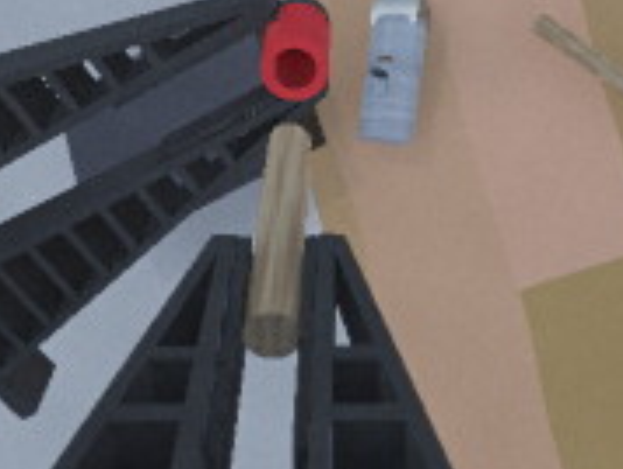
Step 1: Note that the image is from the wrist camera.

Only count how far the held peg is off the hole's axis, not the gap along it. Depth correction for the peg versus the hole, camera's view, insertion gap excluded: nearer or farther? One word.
nearer
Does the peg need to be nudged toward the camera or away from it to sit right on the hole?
Toward it
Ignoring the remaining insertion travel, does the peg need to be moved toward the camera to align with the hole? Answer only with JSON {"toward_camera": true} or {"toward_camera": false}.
{"toward_camera": true}
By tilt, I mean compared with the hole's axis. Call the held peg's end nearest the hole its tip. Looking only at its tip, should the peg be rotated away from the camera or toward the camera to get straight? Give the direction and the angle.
Toward the camera, 3°
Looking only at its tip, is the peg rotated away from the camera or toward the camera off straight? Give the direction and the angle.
Away from the camera, 3°
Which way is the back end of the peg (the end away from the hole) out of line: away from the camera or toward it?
Toward it
